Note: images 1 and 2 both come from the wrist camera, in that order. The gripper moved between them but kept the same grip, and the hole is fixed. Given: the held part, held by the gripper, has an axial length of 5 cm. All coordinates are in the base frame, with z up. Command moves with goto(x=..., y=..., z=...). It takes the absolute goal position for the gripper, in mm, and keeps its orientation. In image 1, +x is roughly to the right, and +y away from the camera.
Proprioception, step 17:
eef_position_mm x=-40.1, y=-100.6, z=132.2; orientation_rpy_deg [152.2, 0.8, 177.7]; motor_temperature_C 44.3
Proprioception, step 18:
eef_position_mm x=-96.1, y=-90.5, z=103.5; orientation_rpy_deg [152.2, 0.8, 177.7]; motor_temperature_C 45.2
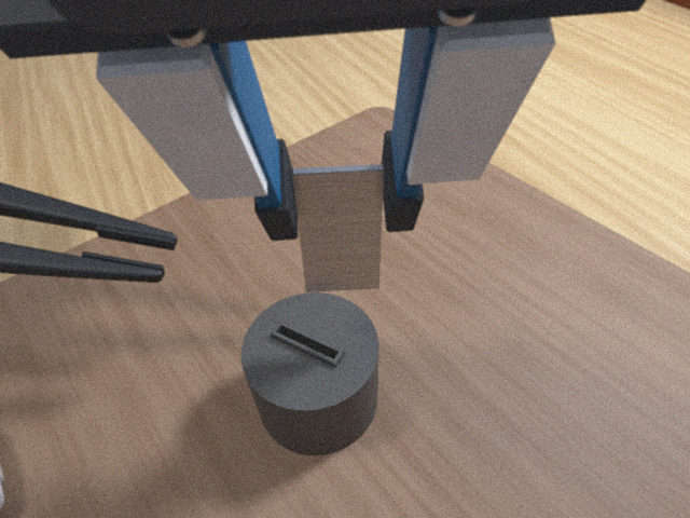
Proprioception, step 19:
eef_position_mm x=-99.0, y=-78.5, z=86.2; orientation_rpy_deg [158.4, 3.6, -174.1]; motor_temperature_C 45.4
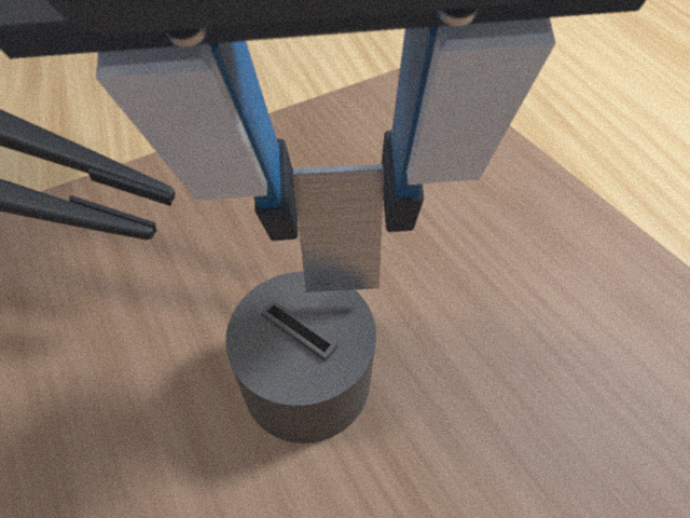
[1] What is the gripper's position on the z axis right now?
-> 86.2
